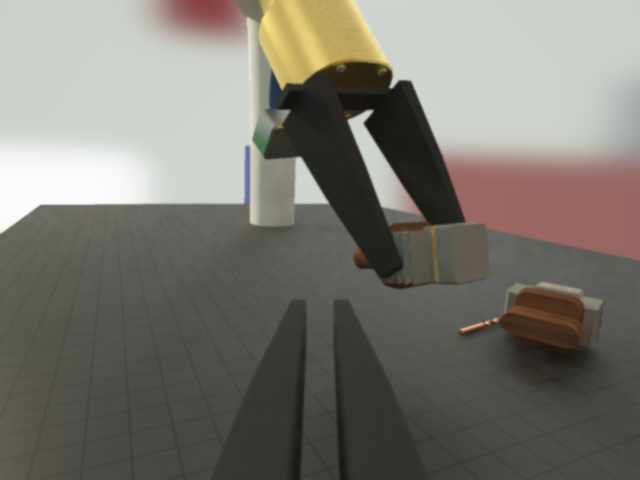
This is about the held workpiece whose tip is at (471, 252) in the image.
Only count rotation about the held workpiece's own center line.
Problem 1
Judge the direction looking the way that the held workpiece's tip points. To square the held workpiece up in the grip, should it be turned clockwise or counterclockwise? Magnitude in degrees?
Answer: clockwise, 6°
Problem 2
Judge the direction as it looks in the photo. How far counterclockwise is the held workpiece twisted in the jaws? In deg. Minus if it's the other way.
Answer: -6
